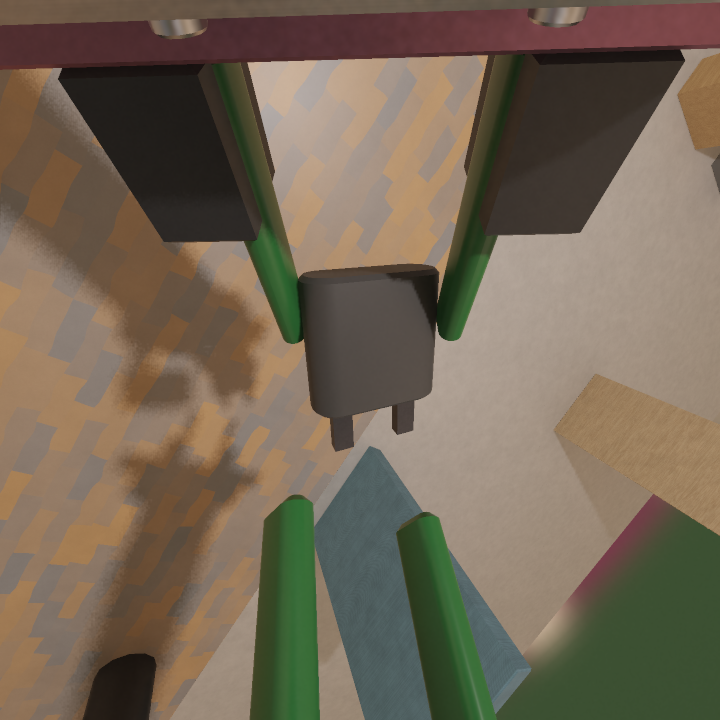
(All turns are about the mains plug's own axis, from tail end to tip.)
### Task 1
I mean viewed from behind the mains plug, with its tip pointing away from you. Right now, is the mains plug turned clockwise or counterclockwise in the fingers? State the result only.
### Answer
counterclockwise
